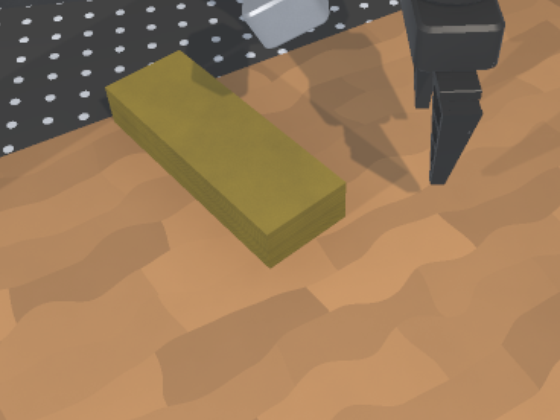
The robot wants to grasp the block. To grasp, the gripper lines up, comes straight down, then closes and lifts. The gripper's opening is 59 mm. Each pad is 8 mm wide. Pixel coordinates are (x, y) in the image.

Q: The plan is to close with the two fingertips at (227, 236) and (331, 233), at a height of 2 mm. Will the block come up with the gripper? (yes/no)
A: no
